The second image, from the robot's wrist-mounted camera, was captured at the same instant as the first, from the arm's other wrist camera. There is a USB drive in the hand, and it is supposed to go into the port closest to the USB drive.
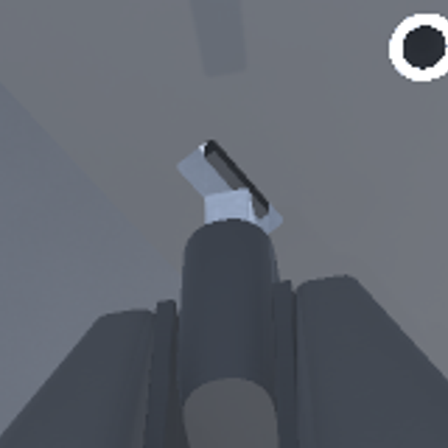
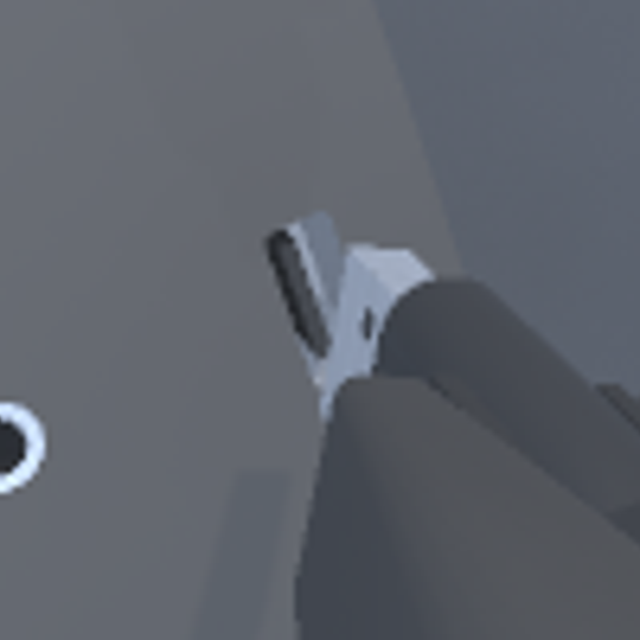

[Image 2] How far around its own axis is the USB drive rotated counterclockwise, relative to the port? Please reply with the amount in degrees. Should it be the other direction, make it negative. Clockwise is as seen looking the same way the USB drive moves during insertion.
-29
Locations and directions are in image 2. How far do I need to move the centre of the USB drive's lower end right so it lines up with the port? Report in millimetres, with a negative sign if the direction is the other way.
+1
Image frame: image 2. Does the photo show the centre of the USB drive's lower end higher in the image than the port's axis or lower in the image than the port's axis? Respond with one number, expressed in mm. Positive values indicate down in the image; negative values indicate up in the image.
-1
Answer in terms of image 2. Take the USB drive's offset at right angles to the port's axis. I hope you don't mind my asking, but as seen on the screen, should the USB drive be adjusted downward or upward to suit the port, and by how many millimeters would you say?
Downward, 1 mm
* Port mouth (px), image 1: (230,193)
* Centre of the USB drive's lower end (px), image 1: (237,242)
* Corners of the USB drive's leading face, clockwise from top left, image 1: (205,194), (248,186), (268,288), (227,295)
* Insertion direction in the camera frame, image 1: [0.02, -0.55, 0.83]
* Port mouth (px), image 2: (322,300)
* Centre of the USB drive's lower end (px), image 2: (363,331)
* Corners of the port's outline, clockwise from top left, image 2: (261,238), (327,208), (379,359), (315,388)
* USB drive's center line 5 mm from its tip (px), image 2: (388,360)
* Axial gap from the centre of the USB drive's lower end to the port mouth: 10 mm
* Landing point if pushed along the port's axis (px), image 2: (318,281)
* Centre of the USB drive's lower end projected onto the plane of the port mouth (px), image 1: (237,204)
